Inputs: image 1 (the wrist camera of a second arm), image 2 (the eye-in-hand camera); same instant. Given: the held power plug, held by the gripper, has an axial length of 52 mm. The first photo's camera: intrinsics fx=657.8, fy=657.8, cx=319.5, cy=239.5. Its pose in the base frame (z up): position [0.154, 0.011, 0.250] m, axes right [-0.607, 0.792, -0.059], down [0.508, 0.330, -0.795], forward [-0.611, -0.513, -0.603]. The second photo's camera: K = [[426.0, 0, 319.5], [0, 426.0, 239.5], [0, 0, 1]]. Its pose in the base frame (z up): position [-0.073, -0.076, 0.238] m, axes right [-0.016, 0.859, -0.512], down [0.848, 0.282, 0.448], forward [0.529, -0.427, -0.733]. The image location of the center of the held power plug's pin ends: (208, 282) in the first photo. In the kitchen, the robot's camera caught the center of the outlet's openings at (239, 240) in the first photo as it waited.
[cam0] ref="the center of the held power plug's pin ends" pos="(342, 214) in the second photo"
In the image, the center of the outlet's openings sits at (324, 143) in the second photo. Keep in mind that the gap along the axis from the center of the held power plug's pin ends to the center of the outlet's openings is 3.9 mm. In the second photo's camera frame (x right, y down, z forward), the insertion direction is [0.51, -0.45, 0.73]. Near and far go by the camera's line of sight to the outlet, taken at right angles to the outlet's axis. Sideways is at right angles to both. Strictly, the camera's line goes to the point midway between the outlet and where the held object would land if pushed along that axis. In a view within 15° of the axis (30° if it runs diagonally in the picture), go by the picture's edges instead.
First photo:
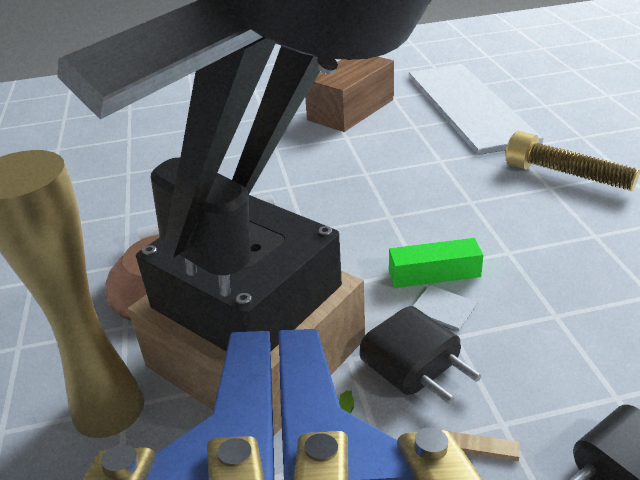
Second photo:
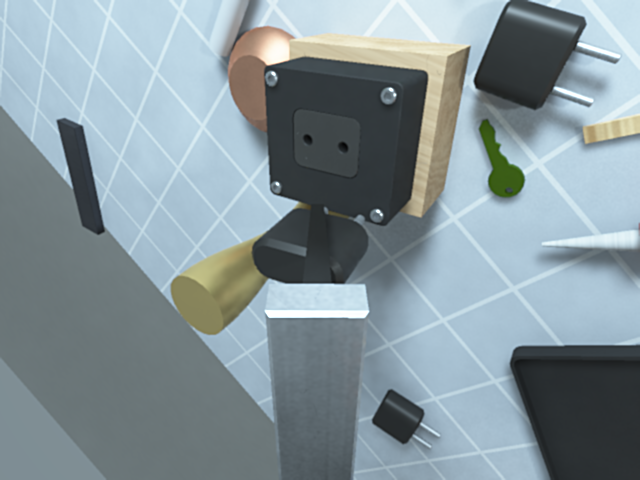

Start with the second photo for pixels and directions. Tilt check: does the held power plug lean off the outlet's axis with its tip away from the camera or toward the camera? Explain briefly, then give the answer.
Tip at (342, 214)
50 mm back along its center line: (295, 267)
If it were straight, that would be at (282, 265)
The difference has a component of 8.0 px toward the camera
At about 1.71 px/mm, that's 8.0 / 1.71 = 4.7 mm
Its tail end leans asin(4.7 / 50) = 5° that way, so its tip points away from the camera
So: Away
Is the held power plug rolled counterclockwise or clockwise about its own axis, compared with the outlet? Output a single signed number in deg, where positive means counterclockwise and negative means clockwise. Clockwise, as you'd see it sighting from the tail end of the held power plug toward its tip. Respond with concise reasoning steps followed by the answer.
Across its tip, its midline runs from (320, 209) to (365, 219)
Matched to the outlet, that would run from (320, 209) to (365, 219)
So it's rolled about 0°
So: 0
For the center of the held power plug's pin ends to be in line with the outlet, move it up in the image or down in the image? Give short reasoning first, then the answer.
Tip at (342, 214), outlet at (324, 143)
Gap along the axis ≈ 3.9 mm
Pushed straight in, it lands at (346, 211)
Its miss has a component of 67.4 px down in the image
Scale that way ≈ 2.11 px/mm
Offset = 67.4 / 2.11 = 31.9 mm
So: Up
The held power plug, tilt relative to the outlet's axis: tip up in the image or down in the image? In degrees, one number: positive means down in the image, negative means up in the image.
-4
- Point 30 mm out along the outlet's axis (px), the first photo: (230, 184)
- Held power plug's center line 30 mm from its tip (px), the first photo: (202, 226)
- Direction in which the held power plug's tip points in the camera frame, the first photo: [-0.04, 0.76, 0.65]
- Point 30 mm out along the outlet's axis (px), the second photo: (288, 164)
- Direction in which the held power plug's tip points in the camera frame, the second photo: [0.41, -0.46, 0.79]
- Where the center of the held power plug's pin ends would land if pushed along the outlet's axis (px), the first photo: (209, 289)
